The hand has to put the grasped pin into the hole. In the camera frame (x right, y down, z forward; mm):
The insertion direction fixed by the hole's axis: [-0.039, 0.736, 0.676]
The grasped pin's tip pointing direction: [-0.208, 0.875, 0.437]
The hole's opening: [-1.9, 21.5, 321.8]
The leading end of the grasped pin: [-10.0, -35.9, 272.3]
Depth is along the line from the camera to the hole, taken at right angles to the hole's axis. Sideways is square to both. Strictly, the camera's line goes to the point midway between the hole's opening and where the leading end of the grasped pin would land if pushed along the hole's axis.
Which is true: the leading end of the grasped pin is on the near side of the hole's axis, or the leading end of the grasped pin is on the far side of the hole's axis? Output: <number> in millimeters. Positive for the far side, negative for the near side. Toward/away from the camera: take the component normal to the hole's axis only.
2.3

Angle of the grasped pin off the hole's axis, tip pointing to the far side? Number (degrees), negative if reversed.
-16

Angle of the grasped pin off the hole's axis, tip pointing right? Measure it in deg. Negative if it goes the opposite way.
-10

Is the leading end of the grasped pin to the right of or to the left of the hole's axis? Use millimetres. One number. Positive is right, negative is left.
-11.0
